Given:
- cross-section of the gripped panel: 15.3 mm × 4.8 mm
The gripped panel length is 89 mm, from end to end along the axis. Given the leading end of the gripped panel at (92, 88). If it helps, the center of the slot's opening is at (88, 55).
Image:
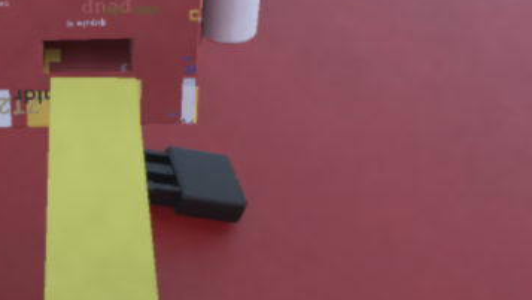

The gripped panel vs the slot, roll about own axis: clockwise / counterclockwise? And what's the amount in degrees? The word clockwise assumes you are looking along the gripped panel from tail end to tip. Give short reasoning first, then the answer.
Across its tip, its midline runs from (50, 88) to (135, 88)
Matched to the slot, that would run from (50, 89) to (135, 87)
So it's rolled about 2° clockwise
=> 2 deg clockwise

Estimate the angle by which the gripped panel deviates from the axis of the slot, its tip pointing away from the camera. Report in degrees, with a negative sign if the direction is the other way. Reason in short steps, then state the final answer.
If it were straight, the gripped panel would be seen about 29° from end-on
It's seen about 33° from end-on
Its tail end leans 33 - 29 = 4° away from the camera, so its tip points towards the camera
=> -4

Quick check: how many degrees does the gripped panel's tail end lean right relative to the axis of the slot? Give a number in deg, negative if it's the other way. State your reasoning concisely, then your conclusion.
Tip at (92, 88)
50 mm back along its center line: (99, 282)
If it were straight, that would be at (102, 263)
The difference has a component of 3.9 px left
At about 7.14 px/mm, that's 3.9 / 7.14 = 0.5 mm
Its tail end leans asin(0.5 / 50) = 1° that way, so its tip points right
=> -1

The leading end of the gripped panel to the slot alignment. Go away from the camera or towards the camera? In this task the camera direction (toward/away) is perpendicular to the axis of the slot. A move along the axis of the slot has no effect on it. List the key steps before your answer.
Tip at (92, 88), slot at (88, 55)
Gap along the axis ≈ 16.2 mm
Pushed straight in, it lands at (90, 48)
Its miss has a component of 7.5 px towards the camera
Scale that way ≈ 4.58 px/mm
Offset = 7.5 / 4.58 = 1.6 mm
=> Away
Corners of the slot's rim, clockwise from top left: (42, 40), (133, 38), (132, 71), (44, 73)
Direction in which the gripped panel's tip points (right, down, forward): [-0.01, -0.61, 0.79]
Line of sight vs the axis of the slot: 27 deg
